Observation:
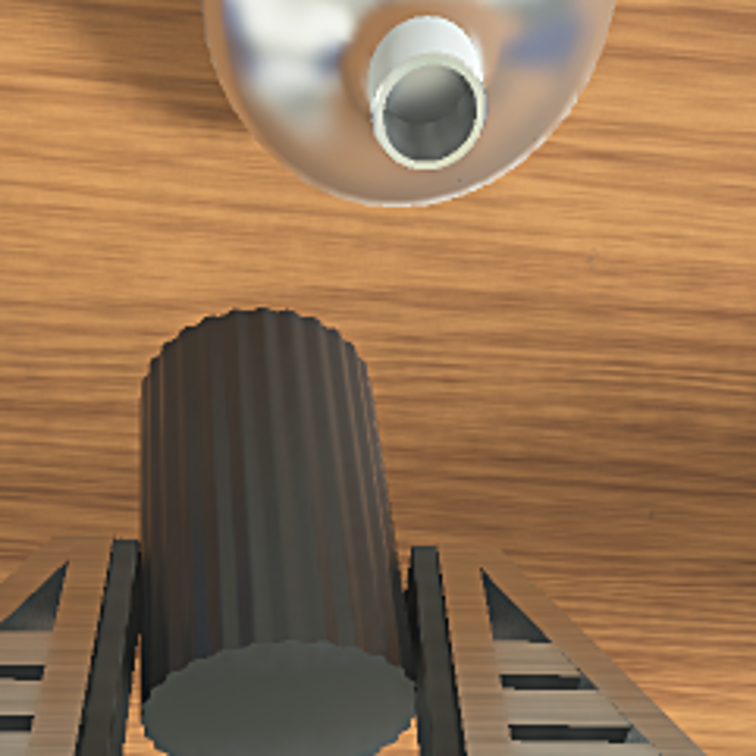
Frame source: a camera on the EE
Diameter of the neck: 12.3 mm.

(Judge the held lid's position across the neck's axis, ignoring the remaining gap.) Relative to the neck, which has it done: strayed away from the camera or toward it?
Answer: away
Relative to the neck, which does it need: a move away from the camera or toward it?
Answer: toward
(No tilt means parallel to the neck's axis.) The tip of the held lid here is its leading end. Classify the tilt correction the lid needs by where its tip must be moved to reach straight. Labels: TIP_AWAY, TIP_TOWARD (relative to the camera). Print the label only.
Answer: TIP_AWAY
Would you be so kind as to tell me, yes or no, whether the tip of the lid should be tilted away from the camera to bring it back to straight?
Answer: Yes
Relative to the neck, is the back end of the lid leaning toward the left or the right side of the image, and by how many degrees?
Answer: Toward the right side, 3 degrees
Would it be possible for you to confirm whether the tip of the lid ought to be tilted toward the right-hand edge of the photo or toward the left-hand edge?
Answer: It ought to be tilted toward the right-hand edge.
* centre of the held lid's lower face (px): (256, 400)
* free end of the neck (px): (429, 114)
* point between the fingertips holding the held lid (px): (275, 565)
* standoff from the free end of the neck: 47 mm
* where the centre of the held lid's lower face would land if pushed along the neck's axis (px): (267, 143)
